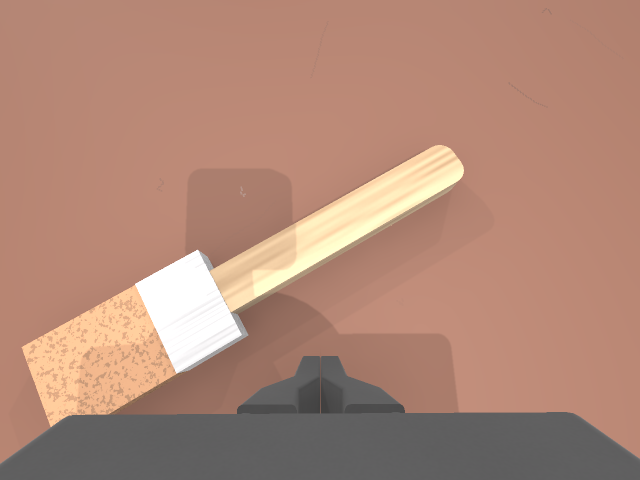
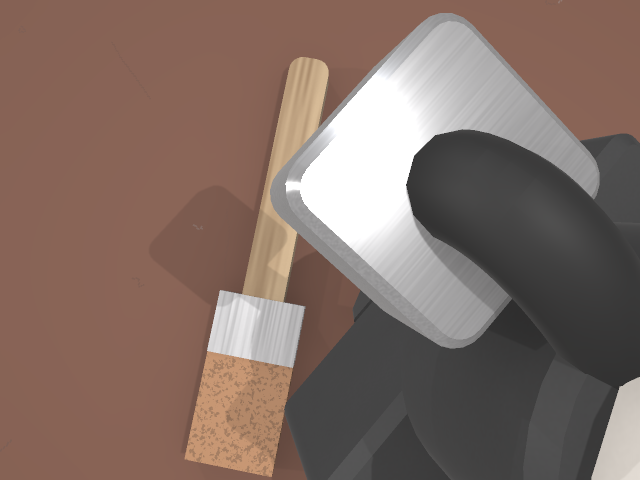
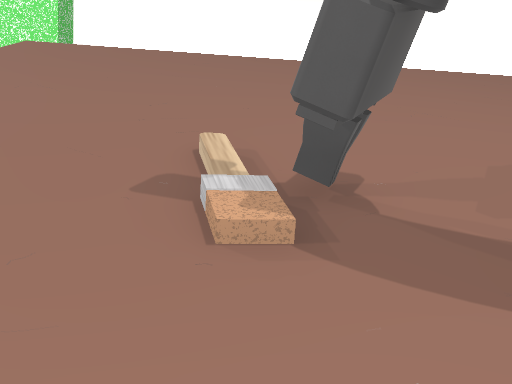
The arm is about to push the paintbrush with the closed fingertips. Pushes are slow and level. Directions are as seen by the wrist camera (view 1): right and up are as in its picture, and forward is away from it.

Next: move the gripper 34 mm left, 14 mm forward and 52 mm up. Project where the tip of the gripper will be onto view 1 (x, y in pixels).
[234, 244]

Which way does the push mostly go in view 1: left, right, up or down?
up

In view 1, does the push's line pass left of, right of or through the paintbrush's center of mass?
Right of it

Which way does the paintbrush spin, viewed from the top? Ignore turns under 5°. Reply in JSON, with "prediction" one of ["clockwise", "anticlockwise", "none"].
{"prediction": "anticlockwise"}
